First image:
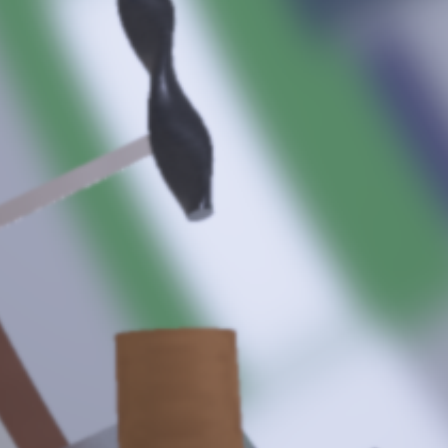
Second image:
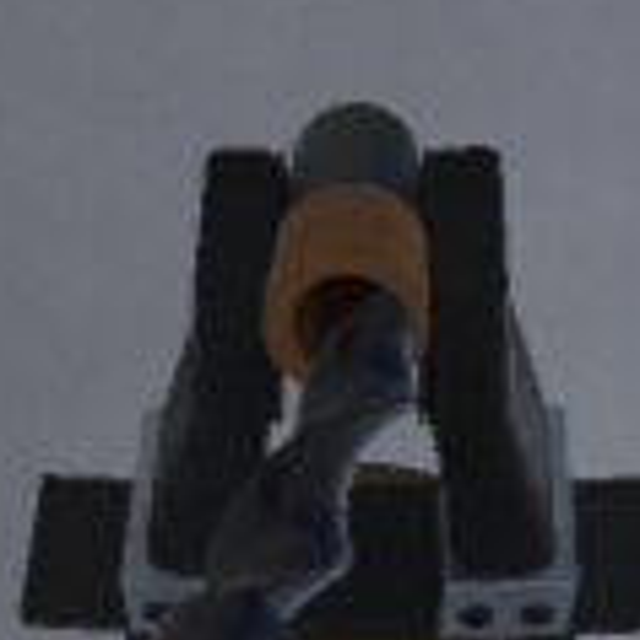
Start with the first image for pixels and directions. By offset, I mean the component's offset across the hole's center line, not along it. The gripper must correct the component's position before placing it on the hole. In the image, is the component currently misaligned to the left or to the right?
To the right
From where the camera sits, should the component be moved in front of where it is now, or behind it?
in front
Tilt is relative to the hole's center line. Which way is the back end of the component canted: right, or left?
It's canted left.
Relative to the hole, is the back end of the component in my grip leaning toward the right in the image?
No
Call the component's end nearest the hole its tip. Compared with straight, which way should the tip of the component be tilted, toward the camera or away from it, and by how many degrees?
Toward the camera, 4°
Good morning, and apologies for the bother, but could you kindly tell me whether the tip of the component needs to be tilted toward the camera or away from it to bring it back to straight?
Toward
